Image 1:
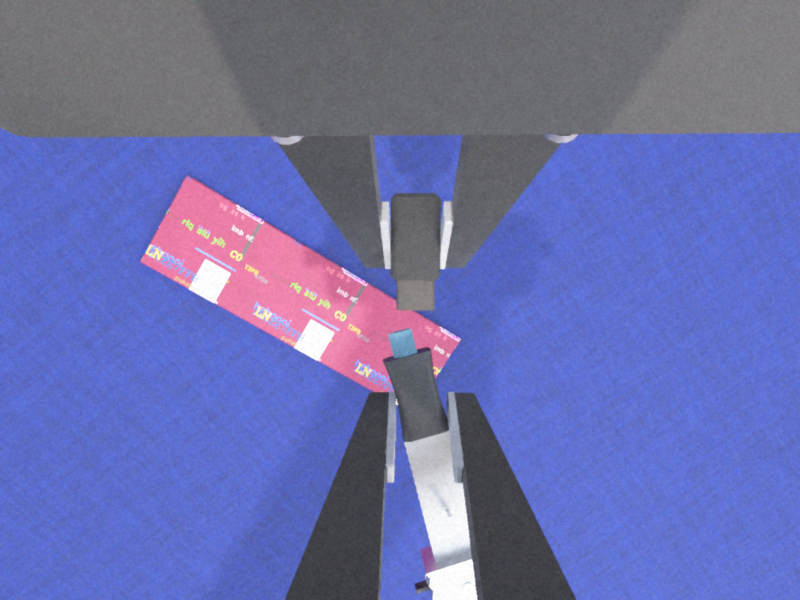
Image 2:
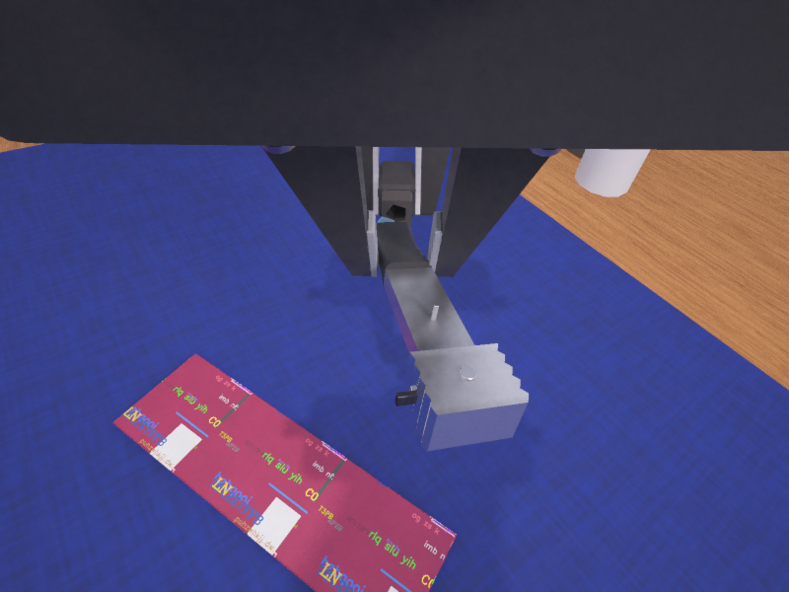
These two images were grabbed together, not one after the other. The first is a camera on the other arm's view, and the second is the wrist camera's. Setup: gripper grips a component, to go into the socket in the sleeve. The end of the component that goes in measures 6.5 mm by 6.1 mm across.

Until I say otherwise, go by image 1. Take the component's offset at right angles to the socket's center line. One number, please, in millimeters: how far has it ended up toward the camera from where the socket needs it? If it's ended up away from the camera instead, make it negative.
-0.8 mm
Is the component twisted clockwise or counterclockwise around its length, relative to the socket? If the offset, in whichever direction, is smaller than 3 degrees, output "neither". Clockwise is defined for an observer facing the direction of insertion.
clockwise
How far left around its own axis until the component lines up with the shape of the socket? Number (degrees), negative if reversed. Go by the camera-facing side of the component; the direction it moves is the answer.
6.3
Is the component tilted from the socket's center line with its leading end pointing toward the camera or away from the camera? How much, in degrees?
away, 0.2 degrees
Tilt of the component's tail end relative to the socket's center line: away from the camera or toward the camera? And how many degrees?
toward, 0.2 degrees
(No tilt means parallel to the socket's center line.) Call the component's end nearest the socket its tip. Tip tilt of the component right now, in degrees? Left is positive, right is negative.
+14.6°
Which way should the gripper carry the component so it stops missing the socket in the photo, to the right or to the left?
It should carry it to the right.
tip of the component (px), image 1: x=400, y=330
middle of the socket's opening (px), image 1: x=415, y=309
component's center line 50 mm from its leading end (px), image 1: x=447, y=513
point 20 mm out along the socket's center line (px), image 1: x=414, y=385
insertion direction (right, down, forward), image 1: [0.00, -1.00, -0.03]
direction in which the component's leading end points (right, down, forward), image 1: [-0.25, -0.97, -0.02]
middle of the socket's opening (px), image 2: x=396, y=213
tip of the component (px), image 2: x=384, y=225
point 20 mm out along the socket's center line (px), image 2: x=396, y=248
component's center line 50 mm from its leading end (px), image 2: x=434, y=334
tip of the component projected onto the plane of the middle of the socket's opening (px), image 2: x=384, y=216
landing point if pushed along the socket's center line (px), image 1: x=400, y=309
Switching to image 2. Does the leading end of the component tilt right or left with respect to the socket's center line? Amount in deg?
left, 14.6 degrees
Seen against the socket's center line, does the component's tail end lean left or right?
right
